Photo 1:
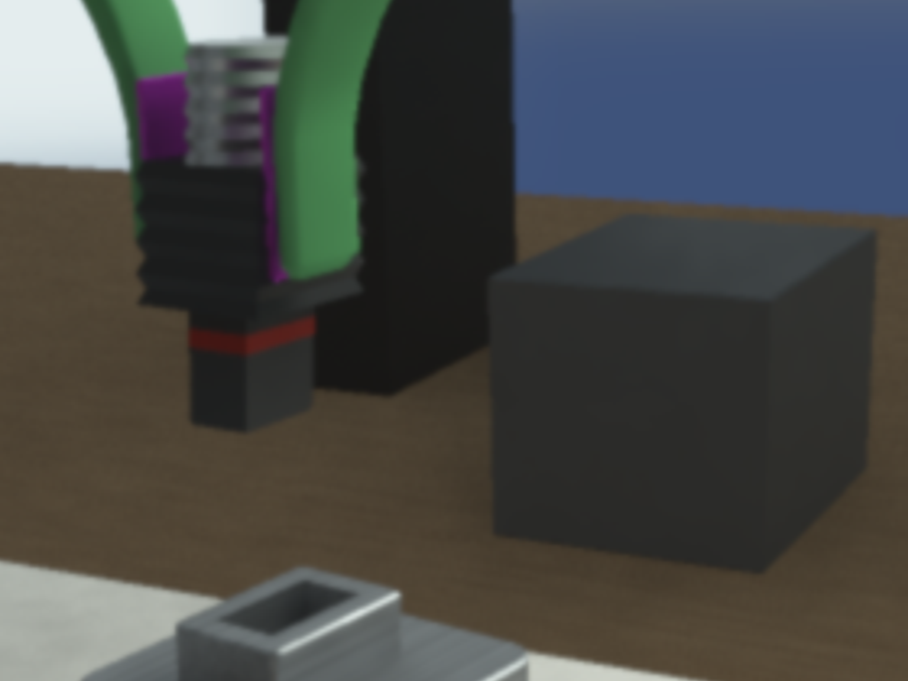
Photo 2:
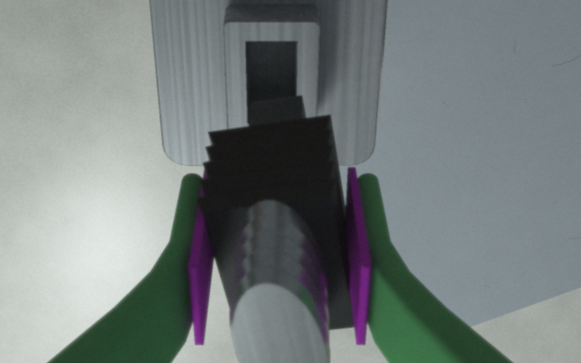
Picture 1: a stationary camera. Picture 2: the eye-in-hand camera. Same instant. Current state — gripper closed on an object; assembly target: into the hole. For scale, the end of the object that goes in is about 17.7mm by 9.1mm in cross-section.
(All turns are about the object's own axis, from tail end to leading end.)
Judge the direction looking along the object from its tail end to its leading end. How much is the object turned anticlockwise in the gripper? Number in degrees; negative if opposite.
10
